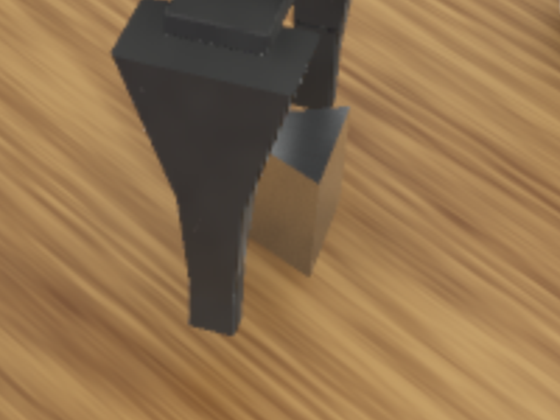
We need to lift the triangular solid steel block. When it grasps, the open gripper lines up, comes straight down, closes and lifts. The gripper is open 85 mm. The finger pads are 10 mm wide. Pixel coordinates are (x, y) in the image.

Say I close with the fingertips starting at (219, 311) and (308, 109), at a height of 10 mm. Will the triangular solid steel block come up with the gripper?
Yes.
